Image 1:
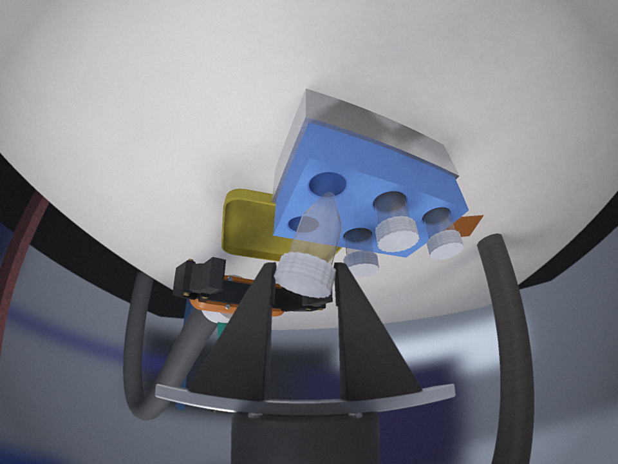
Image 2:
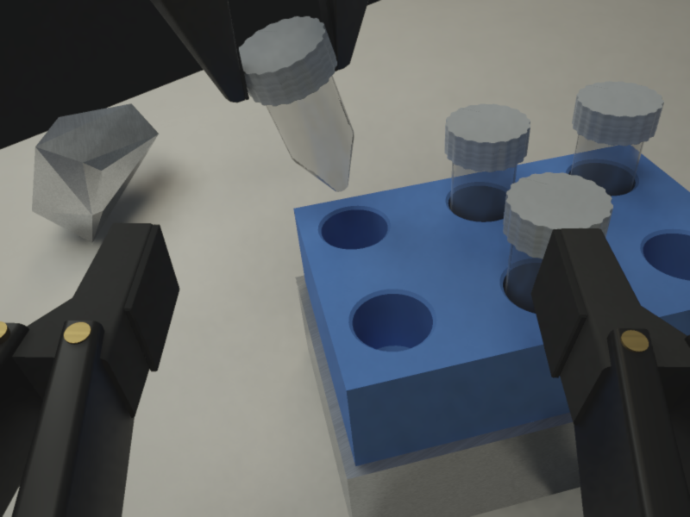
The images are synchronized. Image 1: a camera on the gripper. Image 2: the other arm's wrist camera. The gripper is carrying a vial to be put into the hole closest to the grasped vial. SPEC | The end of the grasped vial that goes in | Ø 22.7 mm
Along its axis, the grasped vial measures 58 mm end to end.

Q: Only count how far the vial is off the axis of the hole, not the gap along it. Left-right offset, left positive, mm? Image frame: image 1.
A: -1 mm

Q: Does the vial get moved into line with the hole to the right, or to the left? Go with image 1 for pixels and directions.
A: left

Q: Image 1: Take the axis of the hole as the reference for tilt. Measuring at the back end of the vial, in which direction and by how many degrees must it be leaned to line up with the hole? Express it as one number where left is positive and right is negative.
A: -16°

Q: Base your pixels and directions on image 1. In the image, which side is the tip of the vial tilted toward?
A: Right

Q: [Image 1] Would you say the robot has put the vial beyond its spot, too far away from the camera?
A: No

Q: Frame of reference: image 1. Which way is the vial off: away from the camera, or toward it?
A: toward
